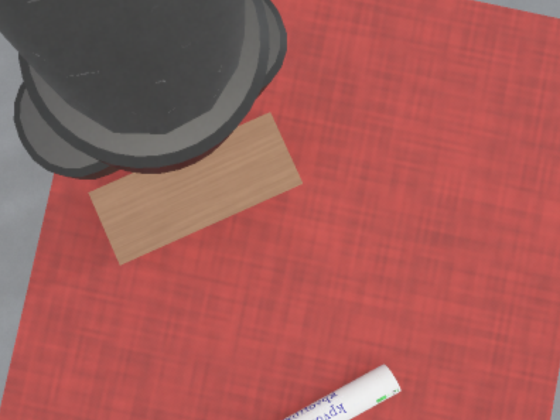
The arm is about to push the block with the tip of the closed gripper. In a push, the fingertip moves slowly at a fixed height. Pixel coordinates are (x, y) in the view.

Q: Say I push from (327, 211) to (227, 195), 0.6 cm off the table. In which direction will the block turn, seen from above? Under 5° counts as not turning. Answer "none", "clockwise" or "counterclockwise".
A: counterclockwise
